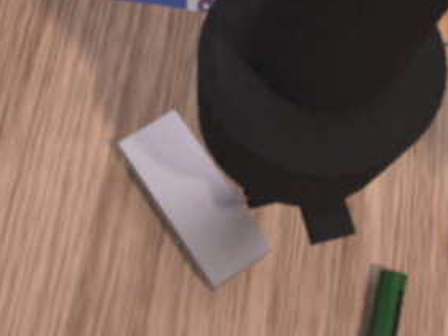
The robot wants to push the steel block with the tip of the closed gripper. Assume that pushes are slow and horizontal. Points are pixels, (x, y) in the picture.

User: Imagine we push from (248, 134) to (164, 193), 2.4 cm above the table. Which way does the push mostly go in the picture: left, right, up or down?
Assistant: left

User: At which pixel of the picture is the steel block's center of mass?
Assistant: (193, 202)

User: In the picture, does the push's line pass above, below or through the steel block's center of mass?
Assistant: Above it

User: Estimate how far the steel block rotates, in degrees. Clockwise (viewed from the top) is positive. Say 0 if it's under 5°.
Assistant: -40
